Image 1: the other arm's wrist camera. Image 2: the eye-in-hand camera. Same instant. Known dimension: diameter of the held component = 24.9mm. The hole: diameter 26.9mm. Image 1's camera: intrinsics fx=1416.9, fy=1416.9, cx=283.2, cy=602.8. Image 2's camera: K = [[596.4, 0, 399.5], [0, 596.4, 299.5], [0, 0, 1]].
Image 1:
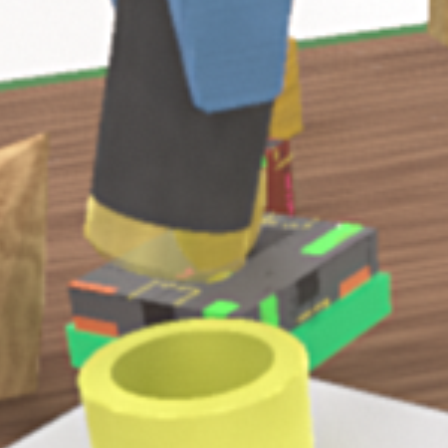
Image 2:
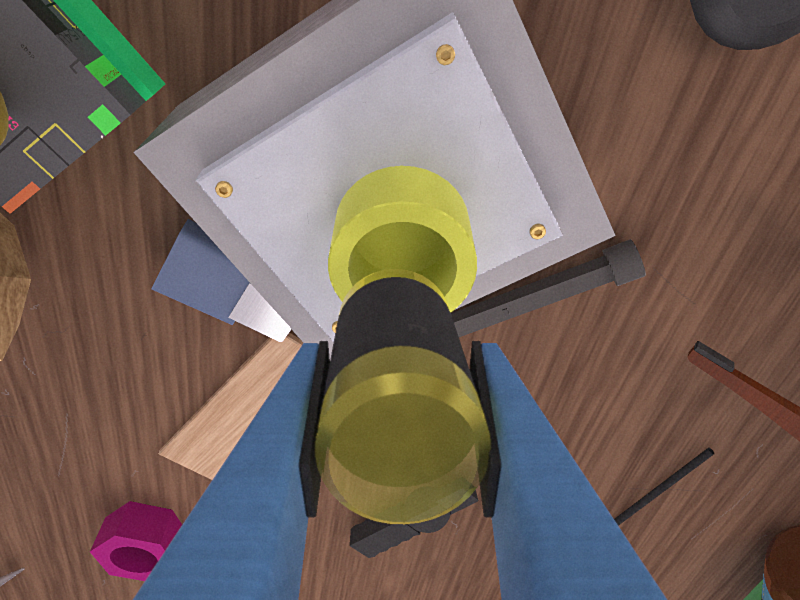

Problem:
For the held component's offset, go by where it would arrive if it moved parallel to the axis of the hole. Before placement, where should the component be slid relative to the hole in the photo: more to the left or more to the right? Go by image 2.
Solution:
It should be slid more to the right.
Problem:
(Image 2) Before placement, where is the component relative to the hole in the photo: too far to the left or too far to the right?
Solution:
It's too far to the left.
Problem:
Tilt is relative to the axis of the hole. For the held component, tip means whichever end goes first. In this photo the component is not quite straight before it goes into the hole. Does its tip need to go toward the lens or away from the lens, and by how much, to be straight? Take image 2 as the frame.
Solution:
Toward the lens, 17°
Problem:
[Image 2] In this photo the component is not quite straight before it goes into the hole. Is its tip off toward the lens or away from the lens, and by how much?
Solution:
Away from the lens, 17°
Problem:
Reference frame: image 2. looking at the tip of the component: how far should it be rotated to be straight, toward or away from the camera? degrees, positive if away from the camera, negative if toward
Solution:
-17°
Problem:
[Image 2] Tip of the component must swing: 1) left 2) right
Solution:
2
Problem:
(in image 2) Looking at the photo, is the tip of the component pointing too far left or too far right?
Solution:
It's pointing too far left.
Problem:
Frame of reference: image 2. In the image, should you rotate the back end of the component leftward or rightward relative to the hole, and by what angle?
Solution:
Leftward, 2°
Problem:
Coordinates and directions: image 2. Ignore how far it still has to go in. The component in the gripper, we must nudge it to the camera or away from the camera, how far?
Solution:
To the camera, 2.0 mm.
